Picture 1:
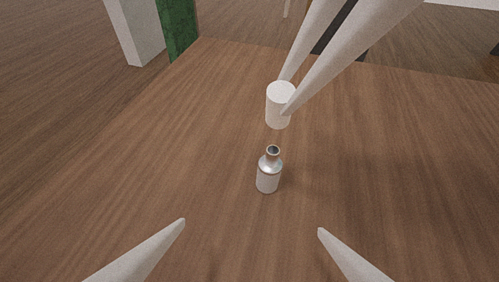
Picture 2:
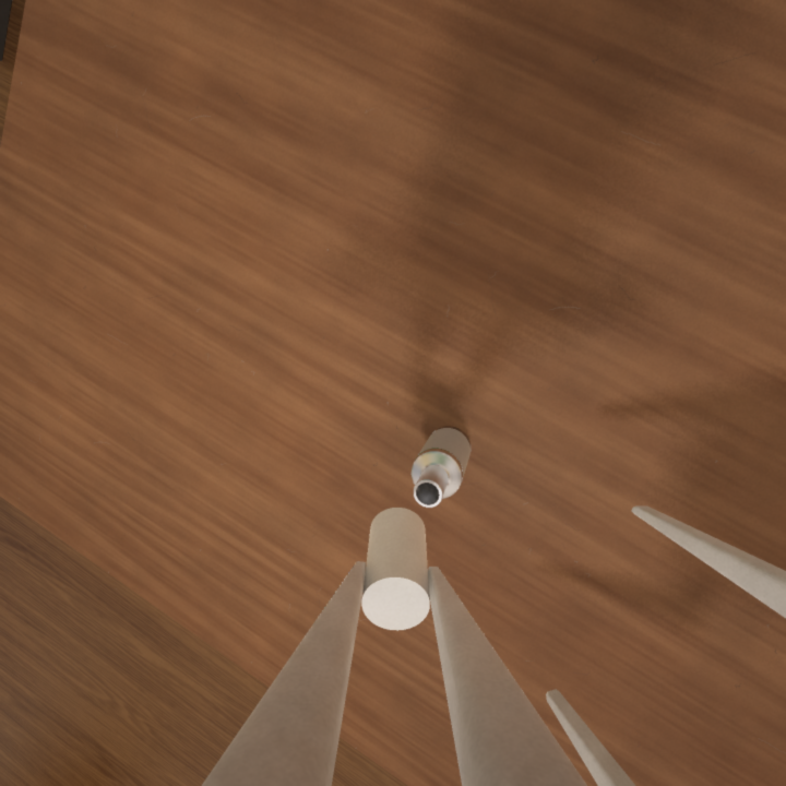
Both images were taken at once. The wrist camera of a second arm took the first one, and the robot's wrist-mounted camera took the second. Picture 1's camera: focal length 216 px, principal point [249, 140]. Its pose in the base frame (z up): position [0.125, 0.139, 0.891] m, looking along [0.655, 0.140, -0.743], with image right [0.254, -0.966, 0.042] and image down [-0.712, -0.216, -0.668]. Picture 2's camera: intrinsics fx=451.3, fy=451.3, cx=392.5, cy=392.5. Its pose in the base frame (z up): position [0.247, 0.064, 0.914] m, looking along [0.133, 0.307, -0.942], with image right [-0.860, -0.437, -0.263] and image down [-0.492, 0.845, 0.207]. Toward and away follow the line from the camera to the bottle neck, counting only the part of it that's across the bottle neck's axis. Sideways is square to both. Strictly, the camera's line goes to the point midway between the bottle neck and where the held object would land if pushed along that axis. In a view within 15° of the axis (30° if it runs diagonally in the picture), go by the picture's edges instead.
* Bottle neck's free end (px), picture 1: [273, 149]
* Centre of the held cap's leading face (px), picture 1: [277, 119]
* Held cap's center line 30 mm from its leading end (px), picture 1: [281, 91]
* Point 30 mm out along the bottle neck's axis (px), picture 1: [278, 122]
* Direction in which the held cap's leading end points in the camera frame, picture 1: [0.04, 0.45, 0.89]
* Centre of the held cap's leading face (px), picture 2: [397, 530]
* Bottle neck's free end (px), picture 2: [427, 493]
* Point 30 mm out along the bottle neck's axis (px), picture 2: [409, 533]
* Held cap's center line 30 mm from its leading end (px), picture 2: [395, 603]
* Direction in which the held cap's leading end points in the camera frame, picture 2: [0.03, -0.35, 0.94]
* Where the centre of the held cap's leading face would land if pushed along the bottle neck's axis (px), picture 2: [417, 491]
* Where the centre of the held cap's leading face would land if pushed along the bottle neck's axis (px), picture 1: [272, 146]
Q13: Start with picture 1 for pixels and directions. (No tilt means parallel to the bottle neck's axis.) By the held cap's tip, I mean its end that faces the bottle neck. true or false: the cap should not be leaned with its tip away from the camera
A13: true
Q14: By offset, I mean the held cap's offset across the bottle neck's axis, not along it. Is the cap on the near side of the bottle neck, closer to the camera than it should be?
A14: No
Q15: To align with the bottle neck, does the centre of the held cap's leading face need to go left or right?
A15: Right
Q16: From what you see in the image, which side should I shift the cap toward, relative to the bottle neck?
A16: The right
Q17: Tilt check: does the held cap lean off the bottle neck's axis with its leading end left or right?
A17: Right
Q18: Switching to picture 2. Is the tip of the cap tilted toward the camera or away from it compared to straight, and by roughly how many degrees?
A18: Toward the camera, 2.1°
